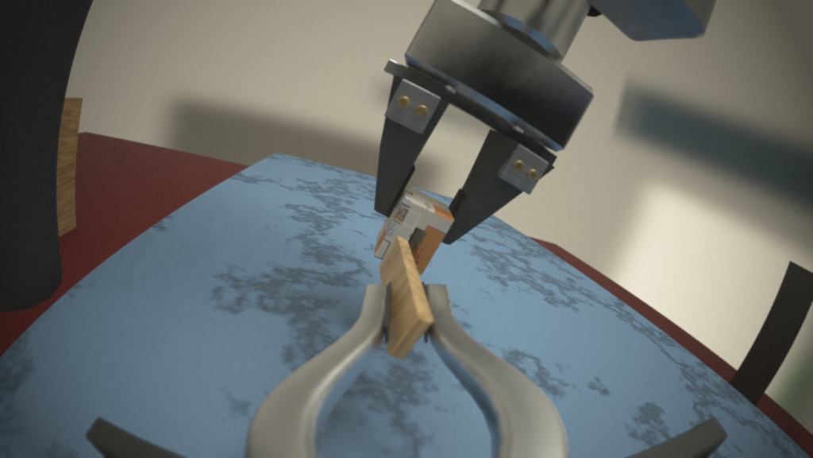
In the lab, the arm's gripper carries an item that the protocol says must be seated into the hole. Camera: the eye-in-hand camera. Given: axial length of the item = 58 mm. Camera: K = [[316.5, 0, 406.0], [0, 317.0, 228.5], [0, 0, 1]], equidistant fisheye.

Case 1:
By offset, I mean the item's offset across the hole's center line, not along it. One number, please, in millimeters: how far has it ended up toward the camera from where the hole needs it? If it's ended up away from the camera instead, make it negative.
+2.2 mm

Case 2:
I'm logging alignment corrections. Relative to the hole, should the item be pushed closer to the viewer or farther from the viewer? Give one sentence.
It should be pushed farther from the viewer.

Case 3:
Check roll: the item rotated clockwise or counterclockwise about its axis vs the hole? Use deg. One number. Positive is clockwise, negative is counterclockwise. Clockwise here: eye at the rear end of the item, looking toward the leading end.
4.7

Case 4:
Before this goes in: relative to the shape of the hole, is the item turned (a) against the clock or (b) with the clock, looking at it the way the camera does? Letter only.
b

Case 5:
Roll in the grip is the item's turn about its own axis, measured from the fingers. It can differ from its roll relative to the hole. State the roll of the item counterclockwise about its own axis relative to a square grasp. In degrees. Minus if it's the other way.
-31.6

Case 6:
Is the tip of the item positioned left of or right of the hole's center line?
left

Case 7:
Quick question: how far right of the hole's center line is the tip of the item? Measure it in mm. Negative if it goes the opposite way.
-9.2

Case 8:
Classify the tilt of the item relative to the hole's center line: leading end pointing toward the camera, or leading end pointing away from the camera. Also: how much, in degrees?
away, 1.5°

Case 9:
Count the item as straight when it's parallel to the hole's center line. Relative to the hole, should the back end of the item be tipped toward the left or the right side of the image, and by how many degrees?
Toward the left side, 4.8 degrees

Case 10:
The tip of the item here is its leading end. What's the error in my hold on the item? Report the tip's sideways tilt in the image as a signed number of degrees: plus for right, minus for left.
-4.8°
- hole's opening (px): (413, 244)
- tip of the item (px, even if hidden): (393, 252)
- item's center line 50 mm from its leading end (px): (406, 322)
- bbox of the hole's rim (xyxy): [399, 226, 427, 261]
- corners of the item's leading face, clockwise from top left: (398, 237), (405, 241), (388, 267), (381, 263)
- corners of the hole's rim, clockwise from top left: (416, 226), (427, 232), (411, 261), (399, 256)
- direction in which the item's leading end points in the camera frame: [-0.11, -0.32, 0.94]
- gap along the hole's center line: 12.3 mm
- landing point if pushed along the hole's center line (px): (393, 241)
